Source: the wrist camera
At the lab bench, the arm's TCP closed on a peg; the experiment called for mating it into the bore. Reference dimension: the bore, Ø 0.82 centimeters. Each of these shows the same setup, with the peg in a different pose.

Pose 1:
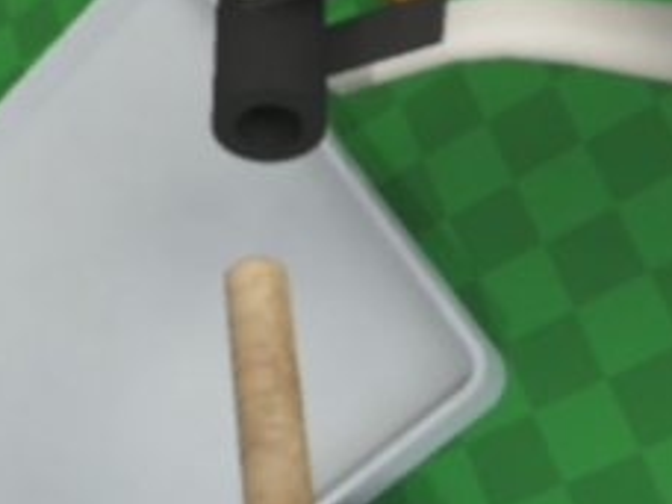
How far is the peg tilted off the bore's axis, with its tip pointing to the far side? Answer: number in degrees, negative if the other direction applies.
0
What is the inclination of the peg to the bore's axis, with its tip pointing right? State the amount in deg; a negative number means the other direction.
-6

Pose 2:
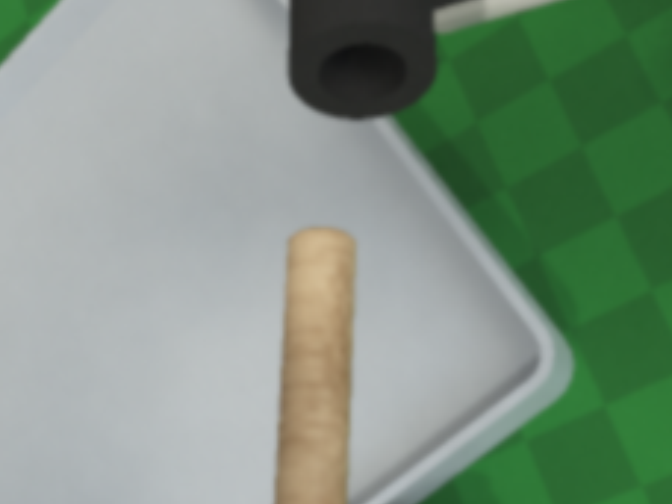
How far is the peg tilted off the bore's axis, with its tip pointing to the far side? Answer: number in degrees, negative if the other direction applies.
-10
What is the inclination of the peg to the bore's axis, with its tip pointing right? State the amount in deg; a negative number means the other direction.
+3

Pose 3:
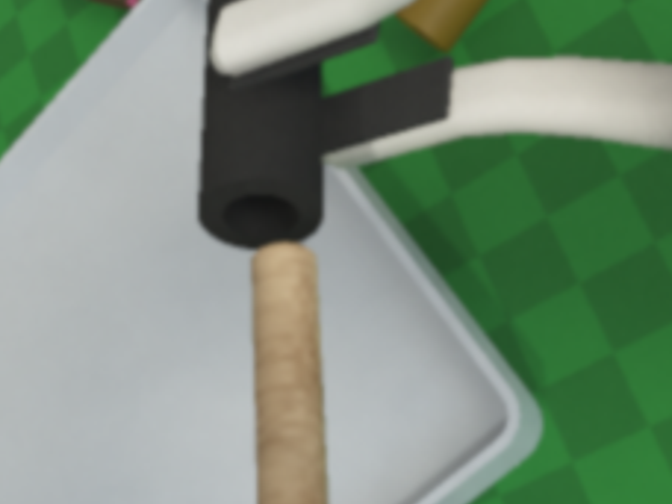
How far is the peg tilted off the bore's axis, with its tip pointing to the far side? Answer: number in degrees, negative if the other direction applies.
-5
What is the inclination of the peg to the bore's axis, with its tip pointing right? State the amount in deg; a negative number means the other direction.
-2

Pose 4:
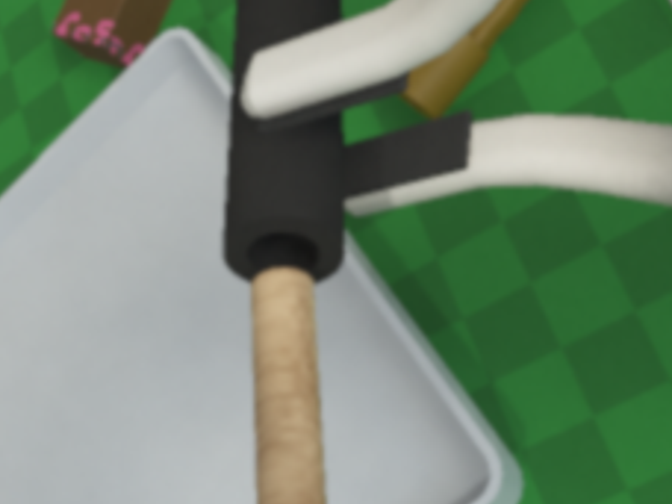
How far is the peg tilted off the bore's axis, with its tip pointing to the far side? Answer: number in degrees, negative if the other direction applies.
0
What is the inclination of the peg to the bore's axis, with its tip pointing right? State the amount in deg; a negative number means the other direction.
-3

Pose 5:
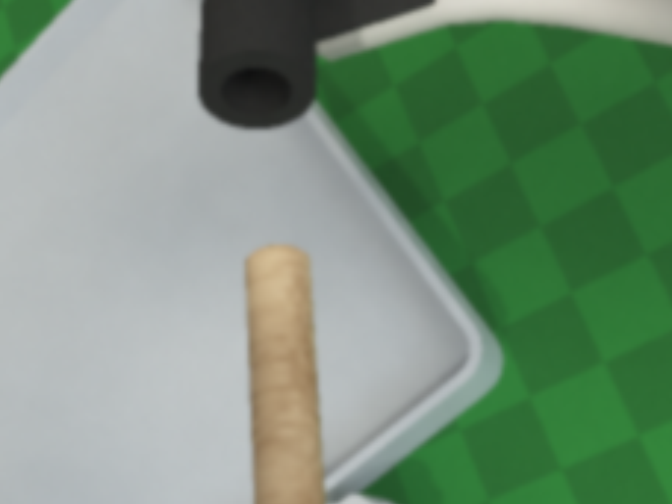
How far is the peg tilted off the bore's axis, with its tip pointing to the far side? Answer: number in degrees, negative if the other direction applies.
-4
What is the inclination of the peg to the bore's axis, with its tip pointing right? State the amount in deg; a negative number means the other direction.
-3

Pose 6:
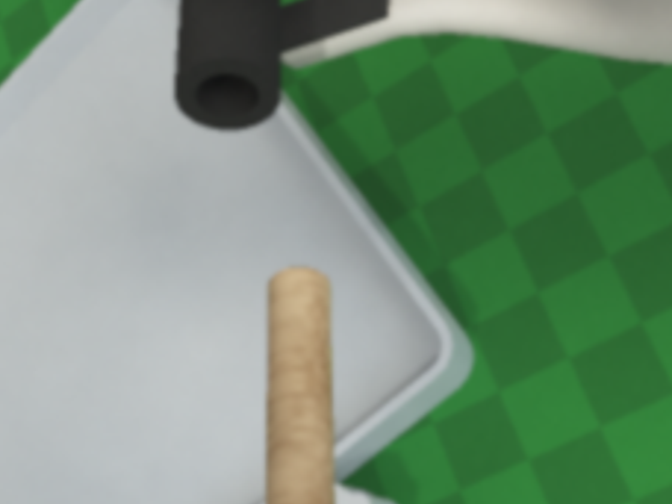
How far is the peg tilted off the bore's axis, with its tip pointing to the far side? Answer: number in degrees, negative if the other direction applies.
+2
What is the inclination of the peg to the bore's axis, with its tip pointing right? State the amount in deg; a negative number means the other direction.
0

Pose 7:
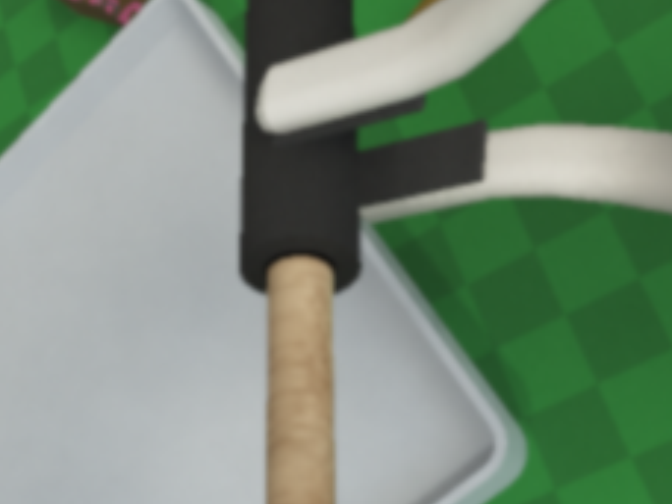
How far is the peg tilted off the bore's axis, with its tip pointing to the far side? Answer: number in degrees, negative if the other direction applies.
0
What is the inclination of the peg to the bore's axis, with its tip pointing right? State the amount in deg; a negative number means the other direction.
0

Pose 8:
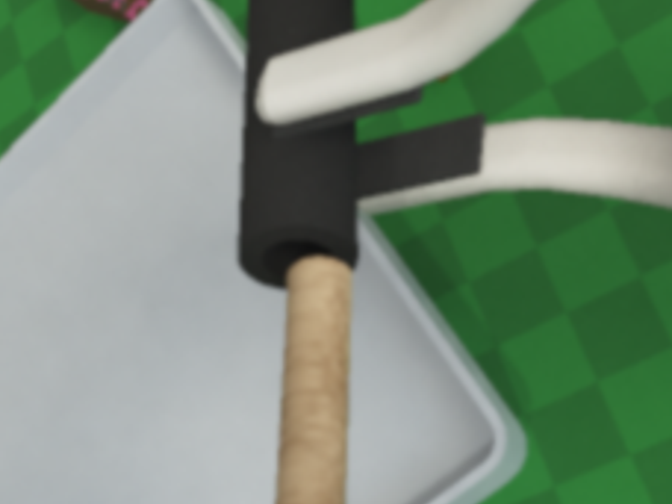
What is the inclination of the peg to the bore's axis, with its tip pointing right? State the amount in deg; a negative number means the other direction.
+2
